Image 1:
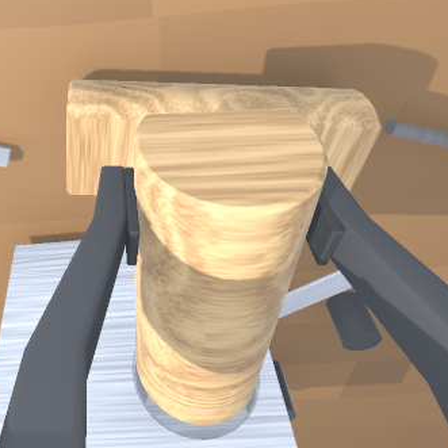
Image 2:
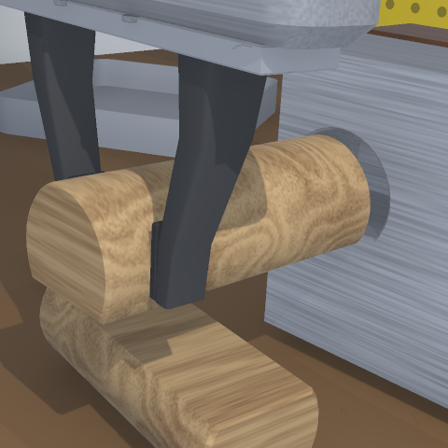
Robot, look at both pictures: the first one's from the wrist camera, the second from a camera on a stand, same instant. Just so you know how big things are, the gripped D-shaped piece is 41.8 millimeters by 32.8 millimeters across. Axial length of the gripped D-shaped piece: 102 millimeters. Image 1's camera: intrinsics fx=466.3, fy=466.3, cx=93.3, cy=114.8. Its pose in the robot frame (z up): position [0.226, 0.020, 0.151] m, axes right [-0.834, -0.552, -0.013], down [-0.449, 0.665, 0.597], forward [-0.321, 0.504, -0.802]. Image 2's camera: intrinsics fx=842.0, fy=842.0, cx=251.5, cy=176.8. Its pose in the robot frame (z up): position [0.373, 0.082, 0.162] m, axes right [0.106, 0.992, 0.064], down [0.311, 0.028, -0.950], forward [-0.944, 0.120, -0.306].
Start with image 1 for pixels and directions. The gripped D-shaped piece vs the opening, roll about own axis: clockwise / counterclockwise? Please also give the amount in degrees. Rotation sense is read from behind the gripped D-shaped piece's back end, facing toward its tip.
1° counterclockwise

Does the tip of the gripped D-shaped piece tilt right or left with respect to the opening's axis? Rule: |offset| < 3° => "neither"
Left

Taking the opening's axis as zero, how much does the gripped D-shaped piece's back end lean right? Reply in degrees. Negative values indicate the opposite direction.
5
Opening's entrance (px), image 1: [194, 367]
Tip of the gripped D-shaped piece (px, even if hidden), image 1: [194, 359]
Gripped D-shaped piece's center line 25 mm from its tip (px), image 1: [200, 322]
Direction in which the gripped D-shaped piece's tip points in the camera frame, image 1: [0.06, 0.80, 0.60]
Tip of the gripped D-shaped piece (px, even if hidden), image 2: [324, 194]
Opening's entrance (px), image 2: [335, 191]
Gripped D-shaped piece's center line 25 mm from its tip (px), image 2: [272, 207]
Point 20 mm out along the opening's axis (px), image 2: [299, 203]
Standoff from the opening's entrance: 6 mm
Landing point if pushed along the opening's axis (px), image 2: [334, 191]
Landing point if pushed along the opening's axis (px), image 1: [194, 367]

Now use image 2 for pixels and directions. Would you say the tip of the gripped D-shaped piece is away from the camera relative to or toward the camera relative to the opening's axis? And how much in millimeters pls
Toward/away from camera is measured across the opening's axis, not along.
0 mm
